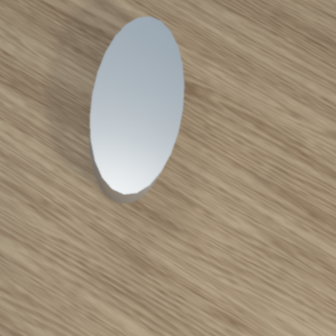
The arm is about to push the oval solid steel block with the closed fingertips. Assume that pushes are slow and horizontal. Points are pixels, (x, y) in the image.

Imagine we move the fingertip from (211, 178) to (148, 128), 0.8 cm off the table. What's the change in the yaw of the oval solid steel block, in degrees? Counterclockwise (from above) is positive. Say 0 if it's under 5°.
0

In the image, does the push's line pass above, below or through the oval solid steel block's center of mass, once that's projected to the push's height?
Through it

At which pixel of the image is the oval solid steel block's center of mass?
(135, 110)

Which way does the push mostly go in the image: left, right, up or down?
left
